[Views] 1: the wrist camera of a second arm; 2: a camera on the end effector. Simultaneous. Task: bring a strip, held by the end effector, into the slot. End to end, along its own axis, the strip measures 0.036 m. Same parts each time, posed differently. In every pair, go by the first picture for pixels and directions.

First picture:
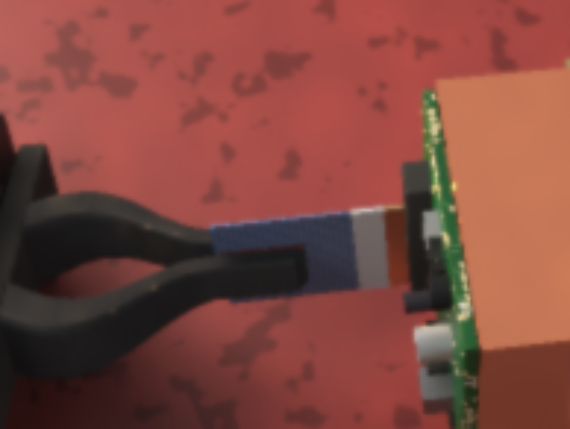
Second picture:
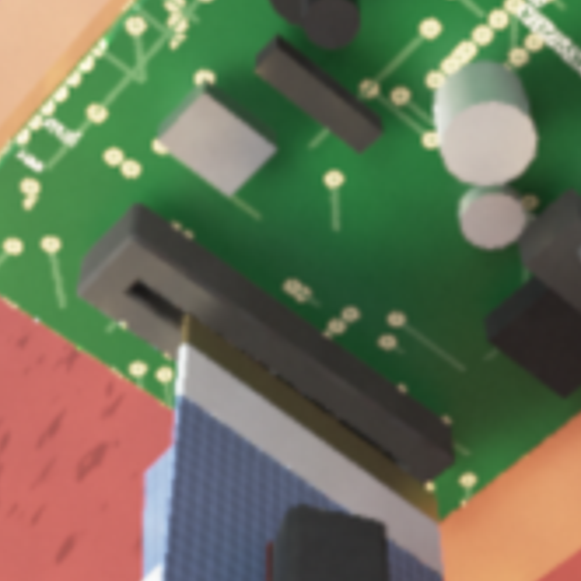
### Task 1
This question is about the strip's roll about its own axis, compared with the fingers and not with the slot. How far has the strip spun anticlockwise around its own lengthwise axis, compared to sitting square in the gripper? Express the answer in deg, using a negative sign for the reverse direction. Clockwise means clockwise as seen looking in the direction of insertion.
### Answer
-28
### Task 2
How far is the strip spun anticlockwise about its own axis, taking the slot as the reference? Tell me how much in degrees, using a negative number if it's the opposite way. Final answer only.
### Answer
-2
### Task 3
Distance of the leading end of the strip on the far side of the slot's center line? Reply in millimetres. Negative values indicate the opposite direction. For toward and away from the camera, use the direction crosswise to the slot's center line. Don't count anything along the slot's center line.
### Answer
3.4

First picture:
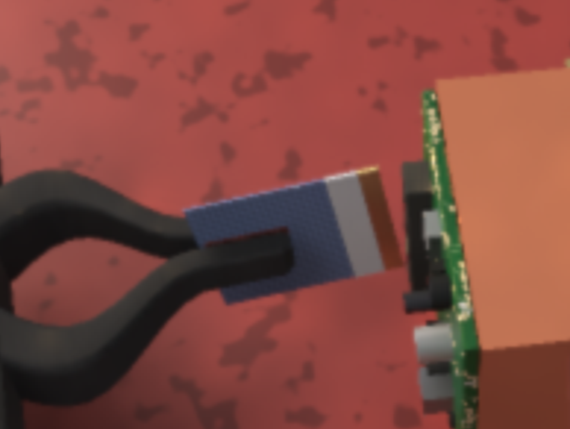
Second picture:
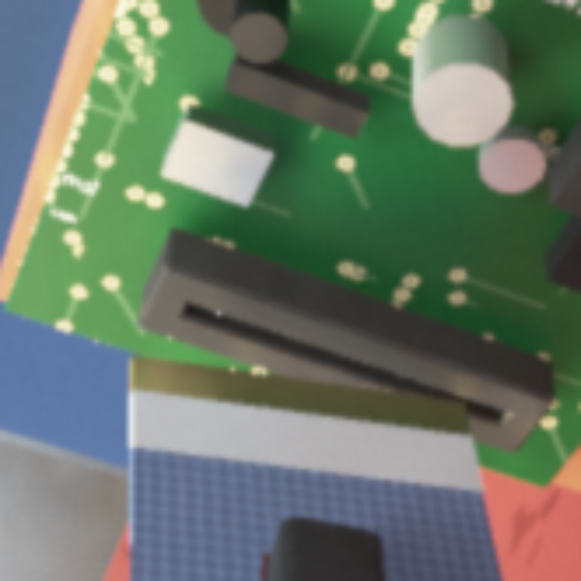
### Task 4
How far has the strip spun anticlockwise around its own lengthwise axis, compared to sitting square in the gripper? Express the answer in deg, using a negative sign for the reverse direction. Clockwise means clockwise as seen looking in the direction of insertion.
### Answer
1
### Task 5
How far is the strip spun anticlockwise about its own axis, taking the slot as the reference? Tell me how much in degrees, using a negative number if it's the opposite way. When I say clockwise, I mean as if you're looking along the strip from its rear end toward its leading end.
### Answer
8
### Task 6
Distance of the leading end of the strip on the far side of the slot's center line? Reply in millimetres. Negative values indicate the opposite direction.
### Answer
-2.5

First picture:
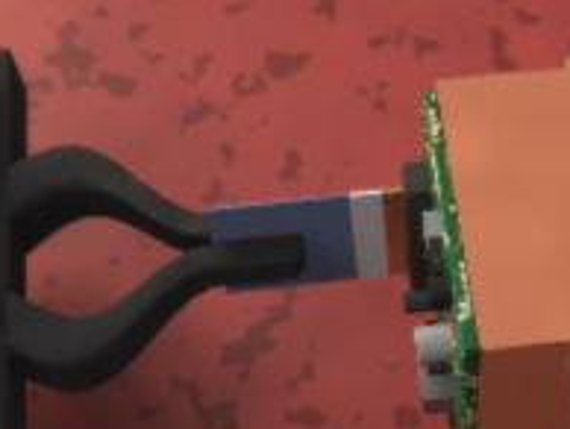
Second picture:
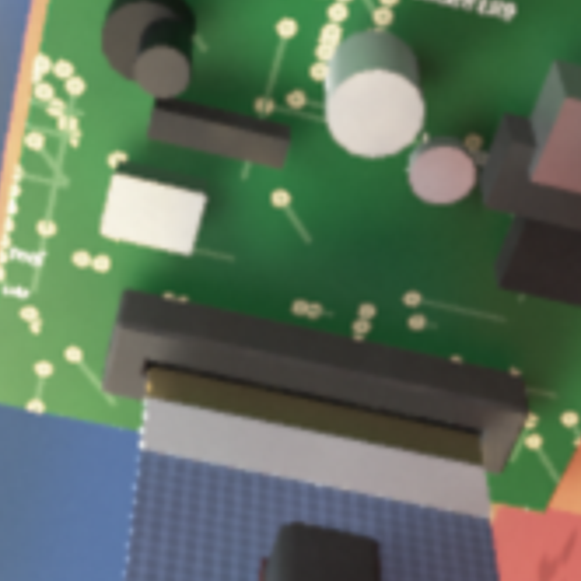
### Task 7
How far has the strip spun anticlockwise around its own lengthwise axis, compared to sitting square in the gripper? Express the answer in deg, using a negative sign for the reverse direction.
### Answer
0
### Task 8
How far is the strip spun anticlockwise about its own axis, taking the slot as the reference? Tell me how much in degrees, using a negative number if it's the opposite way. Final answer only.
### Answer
0
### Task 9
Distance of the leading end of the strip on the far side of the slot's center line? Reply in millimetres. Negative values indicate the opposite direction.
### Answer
0.0

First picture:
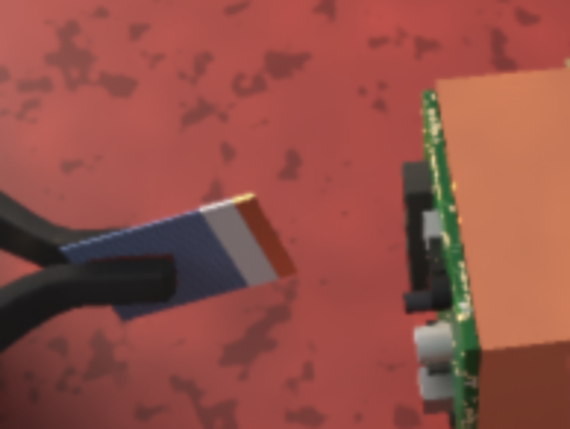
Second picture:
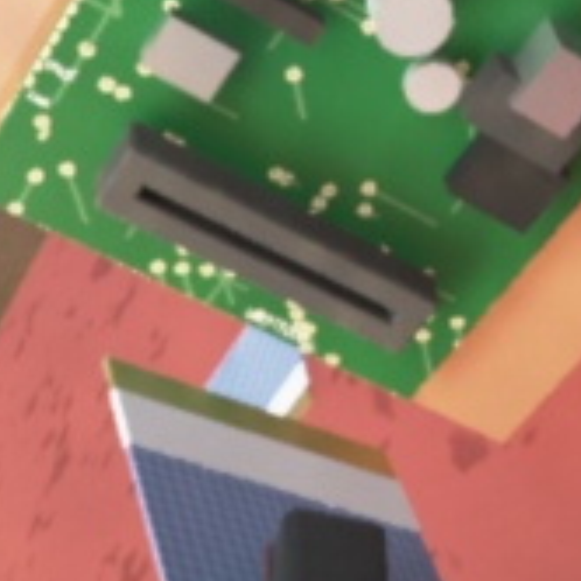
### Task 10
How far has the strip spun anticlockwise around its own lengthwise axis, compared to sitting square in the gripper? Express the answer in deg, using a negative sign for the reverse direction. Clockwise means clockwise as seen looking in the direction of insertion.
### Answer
-19
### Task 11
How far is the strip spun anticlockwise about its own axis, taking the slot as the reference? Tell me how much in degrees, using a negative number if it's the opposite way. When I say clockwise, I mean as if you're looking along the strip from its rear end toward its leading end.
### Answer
-1
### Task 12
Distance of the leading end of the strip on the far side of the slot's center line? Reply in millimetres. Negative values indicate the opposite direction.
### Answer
-3.0
